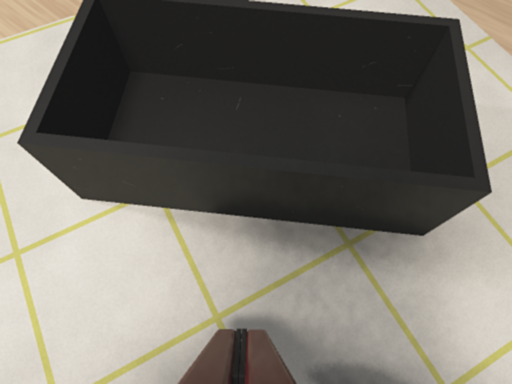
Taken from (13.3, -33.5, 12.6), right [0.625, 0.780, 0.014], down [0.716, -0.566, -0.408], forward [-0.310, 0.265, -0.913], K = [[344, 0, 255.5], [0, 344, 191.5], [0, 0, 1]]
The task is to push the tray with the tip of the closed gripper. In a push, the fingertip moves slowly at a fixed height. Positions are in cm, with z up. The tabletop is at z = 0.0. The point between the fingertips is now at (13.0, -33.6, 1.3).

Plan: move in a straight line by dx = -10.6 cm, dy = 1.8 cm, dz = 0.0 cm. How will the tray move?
It slides, and turns clockwise by about 30° (seen from above).

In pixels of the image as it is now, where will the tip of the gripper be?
(119, 89)

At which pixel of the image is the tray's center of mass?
(259, 121)
